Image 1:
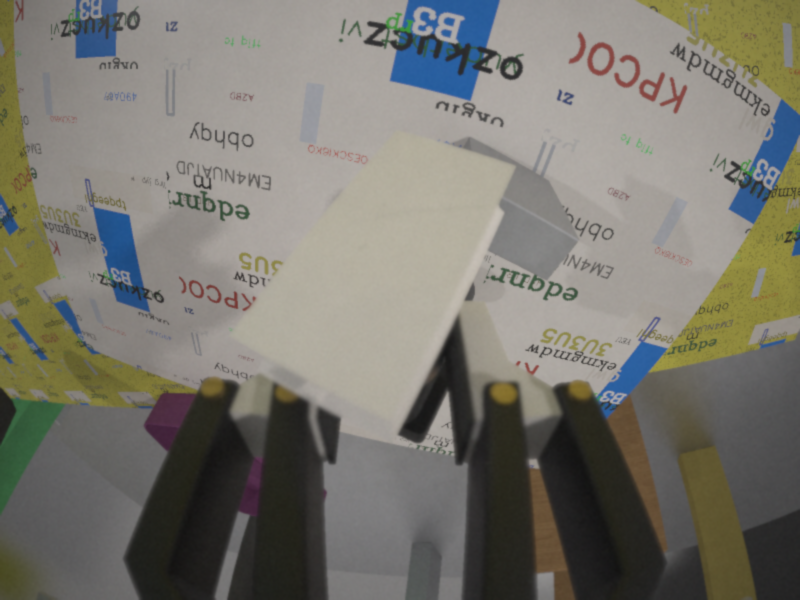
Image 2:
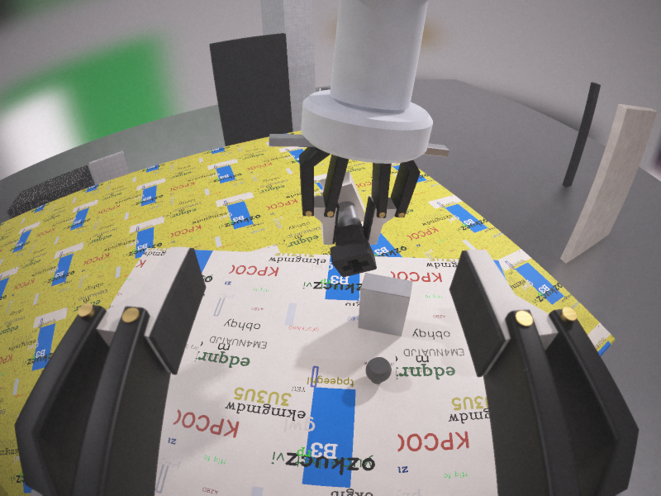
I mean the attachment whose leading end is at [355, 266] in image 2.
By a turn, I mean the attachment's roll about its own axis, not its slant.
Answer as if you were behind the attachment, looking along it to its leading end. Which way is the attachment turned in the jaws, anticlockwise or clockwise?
clockwise
